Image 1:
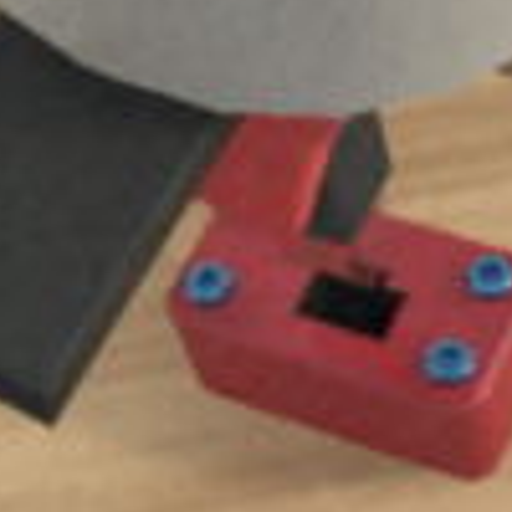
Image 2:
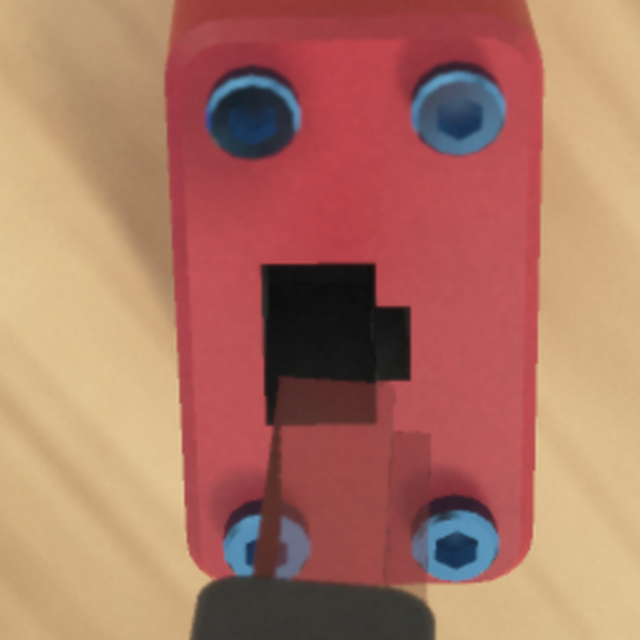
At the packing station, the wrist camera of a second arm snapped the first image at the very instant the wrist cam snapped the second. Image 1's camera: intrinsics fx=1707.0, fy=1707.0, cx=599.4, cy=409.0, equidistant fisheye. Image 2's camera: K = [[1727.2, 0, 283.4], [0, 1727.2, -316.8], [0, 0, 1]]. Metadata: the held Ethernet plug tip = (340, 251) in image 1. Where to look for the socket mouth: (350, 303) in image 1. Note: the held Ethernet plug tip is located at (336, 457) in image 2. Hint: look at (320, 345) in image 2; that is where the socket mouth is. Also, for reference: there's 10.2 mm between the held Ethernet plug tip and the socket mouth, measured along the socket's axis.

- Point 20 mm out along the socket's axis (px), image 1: (324, 207)
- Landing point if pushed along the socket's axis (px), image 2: (332, 344)

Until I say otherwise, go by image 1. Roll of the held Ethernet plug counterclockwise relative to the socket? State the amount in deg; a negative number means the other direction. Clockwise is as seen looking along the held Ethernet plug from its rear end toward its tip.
-1
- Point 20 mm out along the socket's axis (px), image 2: (327, 591)
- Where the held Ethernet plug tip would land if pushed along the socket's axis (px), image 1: (352, 298)
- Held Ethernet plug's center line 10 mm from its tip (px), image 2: (323, 597)

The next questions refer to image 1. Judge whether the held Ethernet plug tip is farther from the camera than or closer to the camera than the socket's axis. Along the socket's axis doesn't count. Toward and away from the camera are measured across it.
Farther
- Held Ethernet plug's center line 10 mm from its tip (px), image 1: (325, 209)

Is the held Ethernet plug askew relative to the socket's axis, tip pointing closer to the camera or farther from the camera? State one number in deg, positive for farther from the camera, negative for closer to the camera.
6

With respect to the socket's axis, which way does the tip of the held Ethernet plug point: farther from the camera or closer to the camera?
Farther
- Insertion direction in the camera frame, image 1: [0.02, 0.48, 0.88]
